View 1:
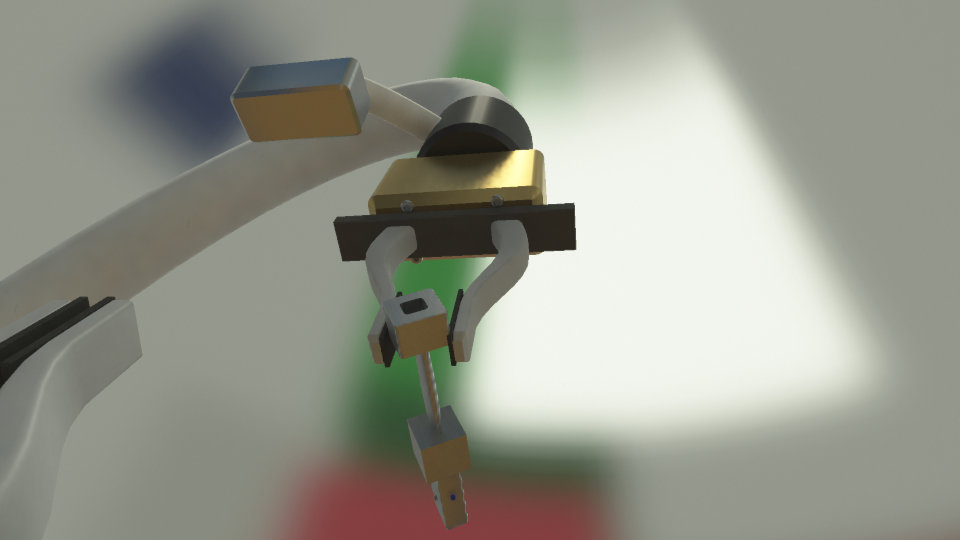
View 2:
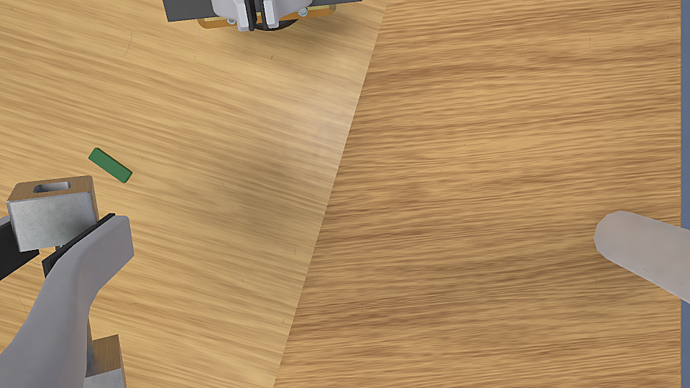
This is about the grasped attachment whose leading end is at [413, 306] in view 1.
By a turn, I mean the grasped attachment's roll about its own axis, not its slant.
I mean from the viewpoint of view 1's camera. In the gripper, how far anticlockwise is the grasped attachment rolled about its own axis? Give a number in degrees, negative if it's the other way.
27
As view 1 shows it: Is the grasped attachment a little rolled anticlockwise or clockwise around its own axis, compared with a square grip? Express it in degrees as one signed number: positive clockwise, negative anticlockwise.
-27
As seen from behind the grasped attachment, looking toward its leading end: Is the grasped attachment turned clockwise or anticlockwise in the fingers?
Clockwise
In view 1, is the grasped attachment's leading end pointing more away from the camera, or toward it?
Toward
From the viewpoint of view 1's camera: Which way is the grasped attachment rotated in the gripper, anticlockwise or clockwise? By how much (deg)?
27° anticlockwise
